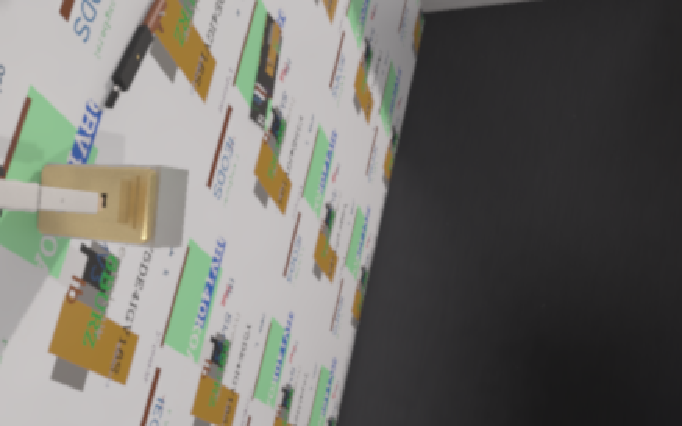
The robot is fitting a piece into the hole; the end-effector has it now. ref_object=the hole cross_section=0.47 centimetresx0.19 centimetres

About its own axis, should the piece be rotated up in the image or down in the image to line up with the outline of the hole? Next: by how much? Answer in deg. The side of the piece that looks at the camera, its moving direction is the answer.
Hard to tell from this view: somewhere between 29 degrees up and 7 degrees down. I'd look again from closer, or from another side.
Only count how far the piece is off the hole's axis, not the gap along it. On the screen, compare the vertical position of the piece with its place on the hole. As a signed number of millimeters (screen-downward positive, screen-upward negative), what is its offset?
+1 mm
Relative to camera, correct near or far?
Far
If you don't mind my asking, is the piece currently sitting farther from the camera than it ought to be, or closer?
closer
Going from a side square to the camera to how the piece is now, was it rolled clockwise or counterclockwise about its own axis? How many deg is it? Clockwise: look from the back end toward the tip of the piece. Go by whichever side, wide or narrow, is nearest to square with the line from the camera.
Hard to tell from this view: somewhere between 10 degrees clockwise and 26 degrees counterclockwise. A closer look or another angle would help.
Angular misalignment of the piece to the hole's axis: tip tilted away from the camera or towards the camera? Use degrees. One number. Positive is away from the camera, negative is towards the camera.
3
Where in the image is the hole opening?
(103, 200)
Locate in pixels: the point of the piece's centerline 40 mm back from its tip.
(25, 196)
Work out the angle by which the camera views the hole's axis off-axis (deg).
33 degrees
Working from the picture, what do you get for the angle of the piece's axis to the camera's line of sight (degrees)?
30 degrees
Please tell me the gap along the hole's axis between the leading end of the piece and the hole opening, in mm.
24 mm
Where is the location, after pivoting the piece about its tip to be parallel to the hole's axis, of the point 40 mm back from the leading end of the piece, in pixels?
(19, 199)
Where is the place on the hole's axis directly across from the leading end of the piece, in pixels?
(63, 198)
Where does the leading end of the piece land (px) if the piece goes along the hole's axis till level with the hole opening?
(139, 206)
